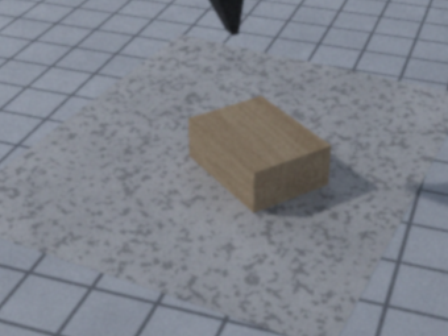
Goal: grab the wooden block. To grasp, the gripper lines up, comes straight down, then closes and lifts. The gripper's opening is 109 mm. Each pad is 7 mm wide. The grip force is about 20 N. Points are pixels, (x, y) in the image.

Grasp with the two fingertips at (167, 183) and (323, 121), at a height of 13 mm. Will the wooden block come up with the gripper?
Yes.
